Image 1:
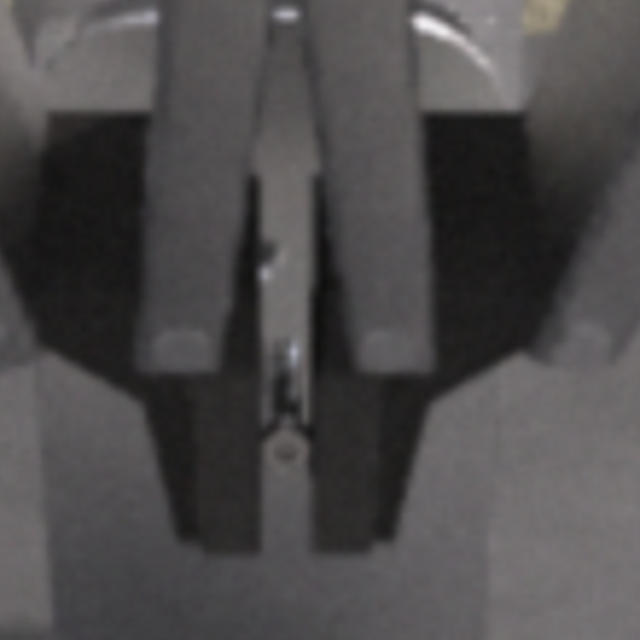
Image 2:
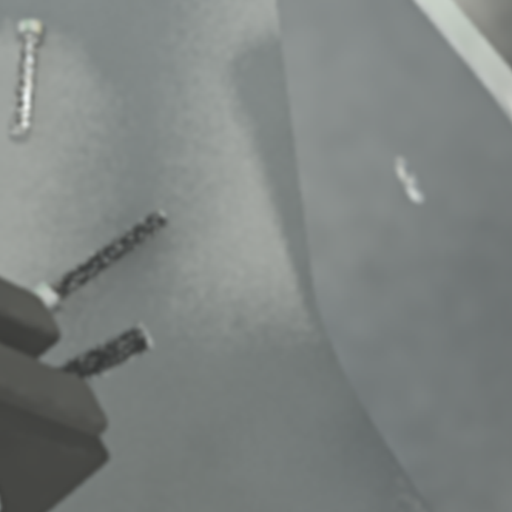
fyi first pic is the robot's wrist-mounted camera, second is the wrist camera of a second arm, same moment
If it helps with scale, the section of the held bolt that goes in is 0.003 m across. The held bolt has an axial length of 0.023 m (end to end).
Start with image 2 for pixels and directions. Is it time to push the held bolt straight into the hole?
Not yet. Shift the held bolt 1.7 mm up in the image and 2.8 mm away from the camera. Then guide it straight in.
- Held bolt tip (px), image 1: [286, 348]
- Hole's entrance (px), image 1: [261, 257]
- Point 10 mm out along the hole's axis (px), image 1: [260, 290]
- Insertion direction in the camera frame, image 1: [0.00, -0.56, 0.83]
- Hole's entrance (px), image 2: [409, 180]
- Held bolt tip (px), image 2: [146, 335]
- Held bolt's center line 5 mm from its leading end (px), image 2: [95, 362]
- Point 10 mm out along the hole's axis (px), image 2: [318, 226]
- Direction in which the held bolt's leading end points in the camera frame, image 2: [0.86, -0.41, 0.29]
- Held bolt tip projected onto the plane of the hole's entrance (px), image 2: [424, 191]
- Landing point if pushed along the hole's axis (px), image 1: [286, 244]
